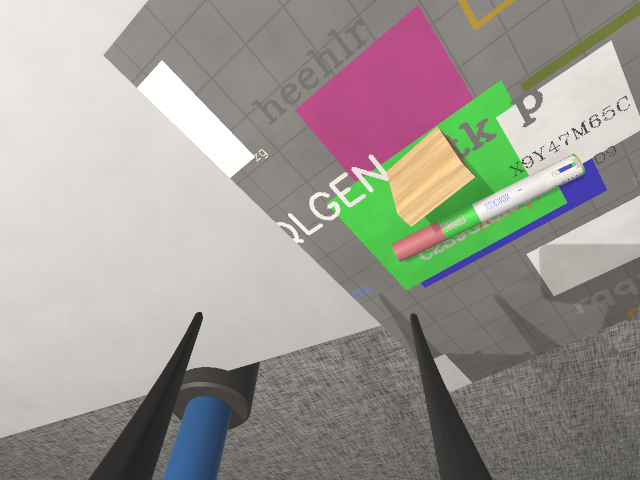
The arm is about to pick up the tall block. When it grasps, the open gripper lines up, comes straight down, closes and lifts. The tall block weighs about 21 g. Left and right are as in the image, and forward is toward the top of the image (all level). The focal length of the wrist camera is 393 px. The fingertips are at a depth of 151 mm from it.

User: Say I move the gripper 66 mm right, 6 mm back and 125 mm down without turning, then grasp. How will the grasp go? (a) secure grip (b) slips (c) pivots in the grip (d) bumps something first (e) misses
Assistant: a

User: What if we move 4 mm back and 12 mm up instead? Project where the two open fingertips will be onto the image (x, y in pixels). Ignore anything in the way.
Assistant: [195, 345] and [414, 348]

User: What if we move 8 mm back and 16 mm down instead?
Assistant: [215, 301] and [401, 302]

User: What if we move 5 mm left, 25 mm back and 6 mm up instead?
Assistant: [195, 369] and [391, 371]

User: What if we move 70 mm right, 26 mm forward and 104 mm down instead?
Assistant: [368, 149] and [512, 149]
